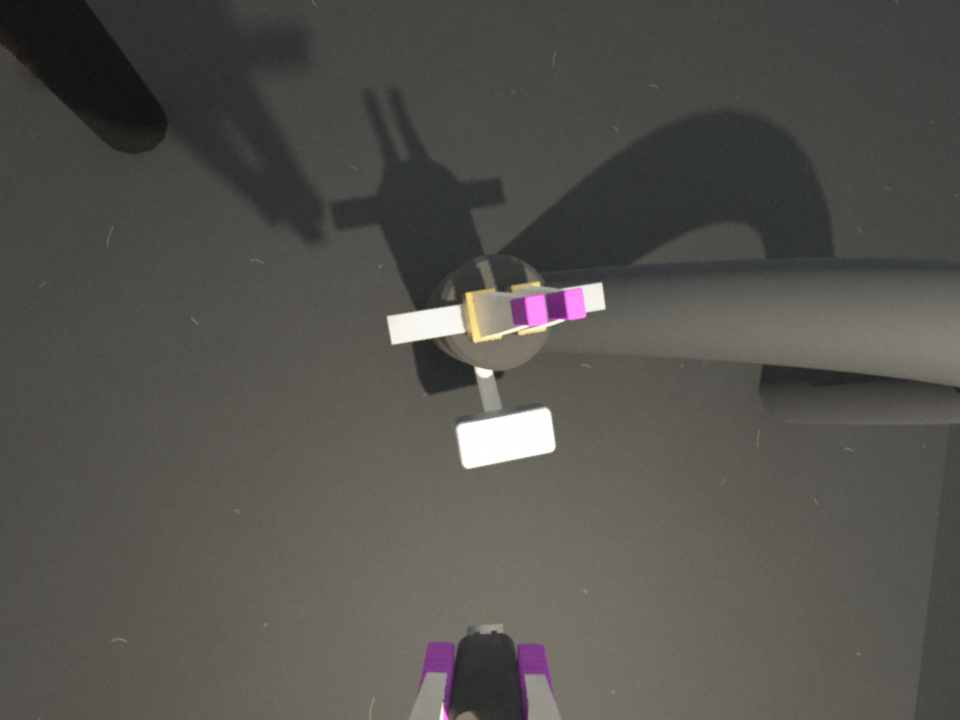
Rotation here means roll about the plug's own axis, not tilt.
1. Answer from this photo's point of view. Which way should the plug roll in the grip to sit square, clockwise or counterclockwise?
clockwise
